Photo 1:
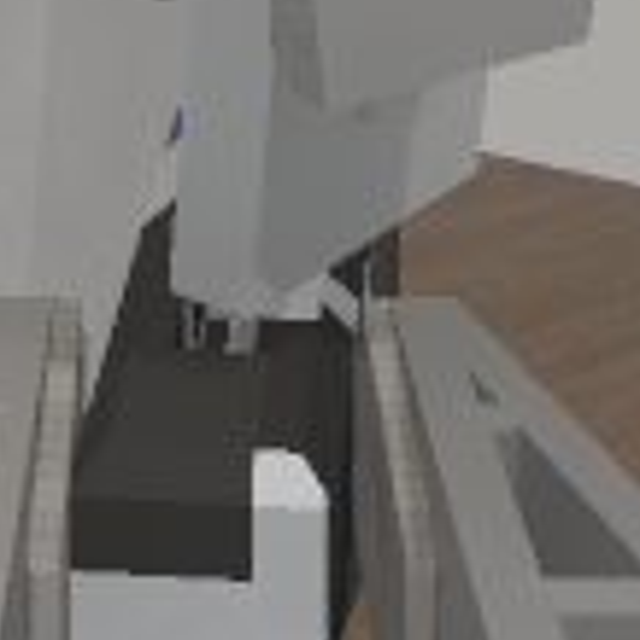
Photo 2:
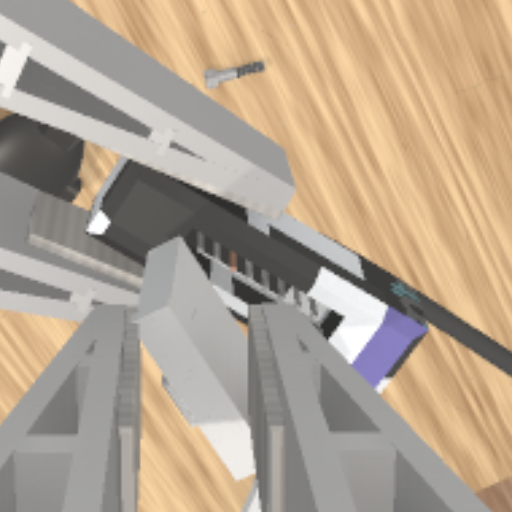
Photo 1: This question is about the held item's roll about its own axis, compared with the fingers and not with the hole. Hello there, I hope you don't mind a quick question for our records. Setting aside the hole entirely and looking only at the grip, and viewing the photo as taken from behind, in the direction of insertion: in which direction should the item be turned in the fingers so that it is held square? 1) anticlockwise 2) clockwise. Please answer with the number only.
2
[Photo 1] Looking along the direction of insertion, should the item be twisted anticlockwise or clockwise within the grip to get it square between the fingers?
clockwise
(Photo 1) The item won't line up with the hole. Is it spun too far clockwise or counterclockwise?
It's spun 28° too far clockwise.
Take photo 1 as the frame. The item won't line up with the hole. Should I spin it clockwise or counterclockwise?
Spin it 28° counterclockwise.
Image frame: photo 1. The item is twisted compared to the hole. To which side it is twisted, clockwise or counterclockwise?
Clockwise
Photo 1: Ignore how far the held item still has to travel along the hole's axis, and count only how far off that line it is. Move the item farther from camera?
Yes
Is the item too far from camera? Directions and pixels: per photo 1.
No
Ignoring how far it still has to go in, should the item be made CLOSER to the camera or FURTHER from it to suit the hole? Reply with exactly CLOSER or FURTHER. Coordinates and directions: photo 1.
FURTHER
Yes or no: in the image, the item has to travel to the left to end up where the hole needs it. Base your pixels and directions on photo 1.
Yes
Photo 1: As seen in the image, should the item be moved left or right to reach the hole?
Left
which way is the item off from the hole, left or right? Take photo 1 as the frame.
right
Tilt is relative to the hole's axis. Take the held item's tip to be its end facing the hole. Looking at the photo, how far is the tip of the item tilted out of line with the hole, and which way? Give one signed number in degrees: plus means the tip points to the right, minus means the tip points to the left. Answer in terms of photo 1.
-5°
